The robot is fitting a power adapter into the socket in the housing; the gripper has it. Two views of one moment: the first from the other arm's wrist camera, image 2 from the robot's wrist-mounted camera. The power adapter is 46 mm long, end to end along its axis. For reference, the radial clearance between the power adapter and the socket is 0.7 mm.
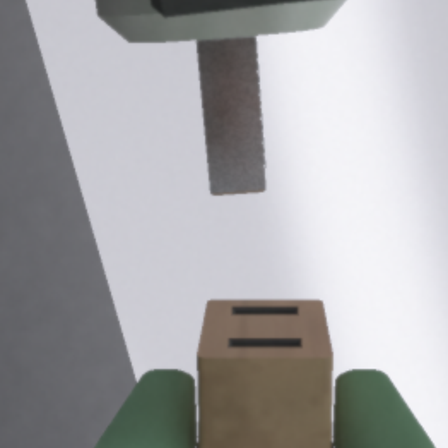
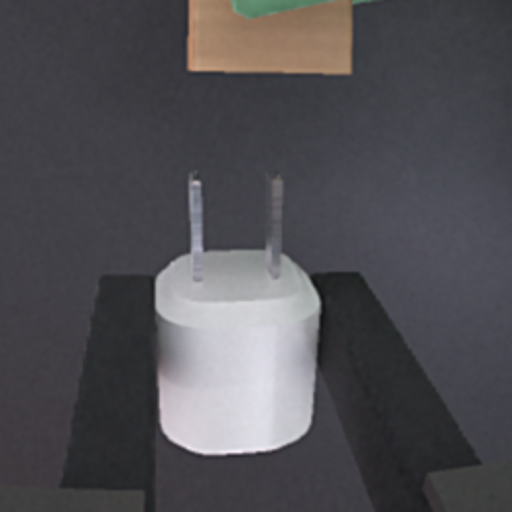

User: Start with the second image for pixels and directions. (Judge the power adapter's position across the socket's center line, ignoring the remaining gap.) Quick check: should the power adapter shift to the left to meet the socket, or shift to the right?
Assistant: It should shift to the right.
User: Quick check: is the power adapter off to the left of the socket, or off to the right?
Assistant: It's off to the left.
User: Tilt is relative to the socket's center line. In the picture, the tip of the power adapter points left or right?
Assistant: left
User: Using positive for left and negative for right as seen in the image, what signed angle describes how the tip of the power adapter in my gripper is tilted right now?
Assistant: 2°
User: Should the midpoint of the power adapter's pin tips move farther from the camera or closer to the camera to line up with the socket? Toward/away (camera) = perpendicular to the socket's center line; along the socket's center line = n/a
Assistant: closer
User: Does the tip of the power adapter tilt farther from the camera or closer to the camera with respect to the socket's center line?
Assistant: closer
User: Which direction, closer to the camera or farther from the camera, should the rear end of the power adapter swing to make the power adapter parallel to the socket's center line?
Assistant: closer
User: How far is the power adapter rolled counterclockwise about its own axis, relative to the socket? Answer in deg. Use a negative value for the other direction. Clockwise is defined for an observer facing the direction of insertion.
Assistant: 0
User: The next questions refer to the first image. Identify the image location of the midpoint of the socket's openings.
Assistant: (265, 325)
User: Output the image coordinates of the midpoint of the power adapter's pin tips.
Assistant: (239, 181)
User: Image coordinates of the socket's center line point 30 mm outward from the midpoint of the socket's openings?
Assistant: (265, 65)
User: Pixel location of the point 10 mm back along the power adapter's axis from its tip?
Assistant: (232, 95)
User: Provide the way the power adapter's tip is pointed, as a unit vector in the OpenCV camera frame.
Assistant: [0.07, 0.92, 0.38]
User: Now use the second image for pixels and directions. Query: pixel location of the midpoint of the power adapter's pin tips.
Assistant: (234, 175)
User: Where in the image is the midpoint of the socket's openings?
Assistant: (266, 71)
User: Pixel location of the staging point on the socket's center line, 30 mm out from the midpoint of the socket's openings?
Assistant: (260, 261)
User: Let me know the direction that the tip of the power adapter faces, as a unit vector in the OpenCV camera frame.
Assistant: [-0.04, -0.97, -0.25]
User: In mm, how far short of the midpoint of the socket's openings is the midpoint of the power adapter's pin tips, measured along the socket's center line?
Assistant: 16.5 mm
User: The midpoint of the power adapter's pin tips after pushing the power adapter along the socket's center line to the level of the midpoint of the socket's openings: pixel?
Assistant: (236, 70)
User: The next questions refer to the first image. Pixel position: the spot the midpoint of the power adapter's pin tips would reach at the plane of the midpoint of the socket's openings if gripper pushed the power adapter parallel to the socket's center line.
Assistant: (240, 315)
